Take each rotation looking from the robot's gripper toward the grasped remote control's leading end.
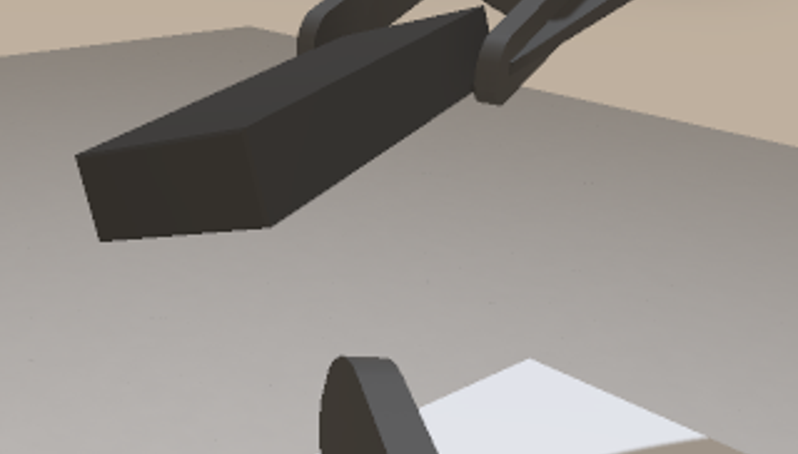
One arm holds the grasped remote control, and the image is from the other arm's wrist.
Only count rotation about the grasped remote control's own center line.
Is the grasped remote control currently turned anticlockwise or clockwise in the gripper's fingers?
clockwise

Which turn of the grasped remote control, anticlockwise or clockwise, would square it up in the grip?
anticlockwise
